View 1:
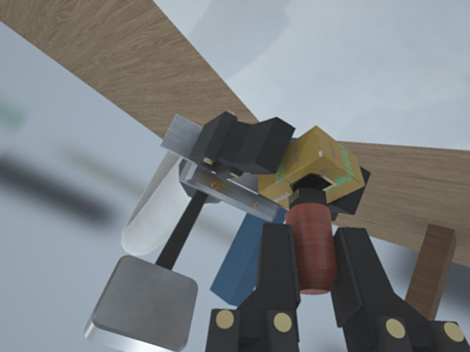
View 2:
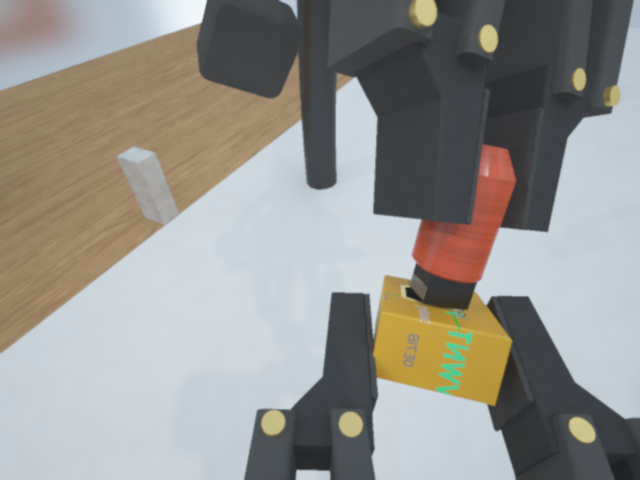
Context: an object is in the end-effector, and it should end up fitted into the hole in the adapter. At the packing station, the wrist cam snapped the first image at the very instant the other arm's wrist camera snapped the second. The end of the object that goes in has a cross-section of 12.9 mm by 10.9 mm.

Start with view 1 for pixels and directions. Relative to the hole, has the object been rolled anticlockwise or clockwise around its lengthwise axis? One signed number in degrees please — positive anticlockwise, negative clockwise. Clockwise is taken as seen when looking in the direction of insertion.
+21.2
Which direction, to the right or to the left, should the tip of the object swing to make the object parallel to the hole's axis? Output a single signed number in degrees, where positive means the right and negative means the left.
-2.5
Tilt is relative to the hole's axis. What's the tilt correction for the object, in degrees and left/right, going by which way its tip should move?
2.5° left
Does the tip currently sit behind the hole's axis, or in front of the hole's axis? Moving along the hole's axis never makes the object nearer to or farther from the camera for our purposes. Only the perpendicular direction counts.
Behind
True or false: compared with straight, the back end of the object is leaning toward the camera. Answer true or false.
false
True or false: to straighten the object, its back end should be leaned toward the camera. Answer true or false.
true
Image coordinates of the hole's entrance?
(310, 185)
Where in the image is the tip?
(305, 194)
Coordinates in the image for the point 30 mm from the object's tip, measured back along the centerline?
(311, 268)
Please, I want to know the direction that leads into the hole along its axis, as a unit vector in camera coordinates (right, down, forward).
[0.05, -0.78, 0.62]
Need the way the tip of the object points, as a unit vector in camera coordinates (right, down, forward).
[0.07, -0.85, 0.53]
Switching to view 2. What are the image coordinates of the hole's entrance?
(426, 296)
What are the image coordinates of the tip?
(435, 296)
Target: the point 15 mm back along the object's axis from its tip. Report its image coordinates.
(452, 241)
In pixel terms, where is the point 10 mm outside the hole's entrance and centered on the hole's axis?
(434, 260)
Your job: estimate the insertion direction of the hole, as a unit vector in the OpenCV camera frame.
[-0.15, 0.97, 0.19]
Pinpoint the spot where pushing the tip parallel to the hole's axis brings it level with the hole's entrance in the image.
(434, 302)
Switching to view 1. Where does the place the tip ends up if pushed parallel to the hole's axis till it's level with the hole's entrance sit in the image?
(304, 191)
